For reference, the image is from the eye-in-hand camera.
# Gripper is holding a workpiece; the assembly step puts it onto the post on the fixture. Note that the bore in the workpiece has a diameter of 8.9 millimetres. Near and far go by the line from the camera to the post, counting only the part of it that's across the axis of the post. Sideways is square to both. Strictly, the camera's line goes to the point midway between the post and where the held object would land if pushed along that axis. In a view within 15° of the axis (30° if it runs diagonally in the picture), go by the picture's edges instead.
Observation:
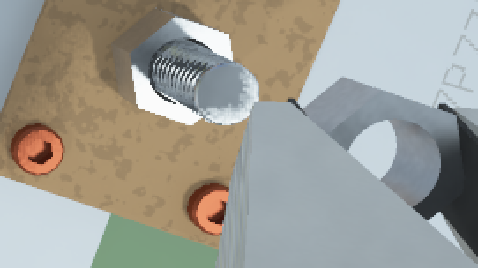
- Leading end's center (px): [351, 147]
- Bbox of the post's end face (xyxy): [195, 63, 260, 125]
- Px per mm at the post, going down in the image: 8.4
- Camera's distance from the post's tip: 17.2 cm
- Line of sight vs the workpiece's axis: 33°
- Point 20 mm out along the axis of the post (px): [315, 141]
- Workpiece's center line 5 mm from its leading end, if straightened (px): [380, 162]
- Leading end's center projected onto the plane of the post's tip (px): [229, 85]
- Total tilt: 2°
